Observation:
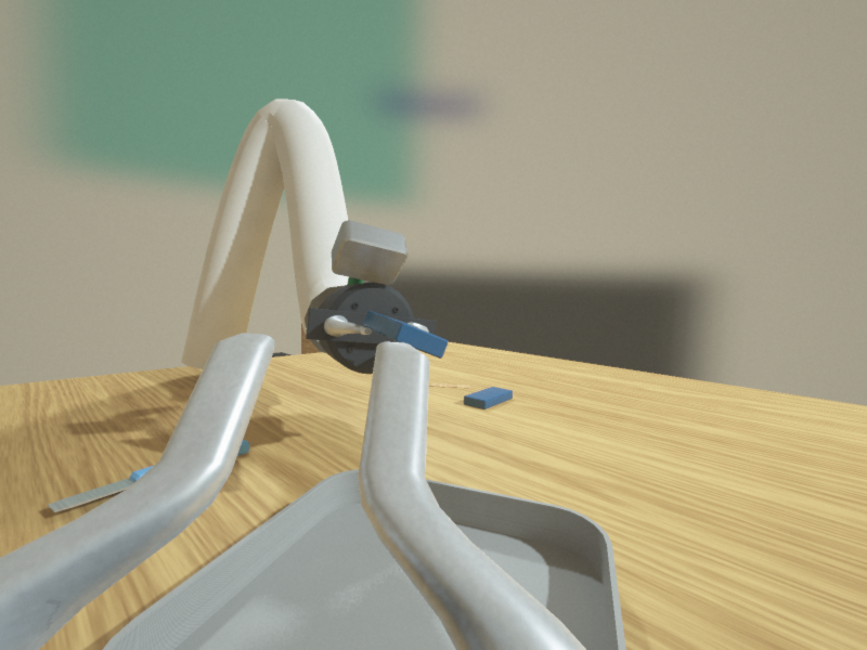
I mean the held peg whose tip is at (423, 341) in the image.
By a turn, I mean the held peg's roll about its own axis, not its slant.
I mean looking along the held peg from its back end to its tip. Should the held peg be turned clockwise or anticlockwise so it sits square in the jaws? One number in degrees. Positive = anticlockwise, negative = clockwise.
-16
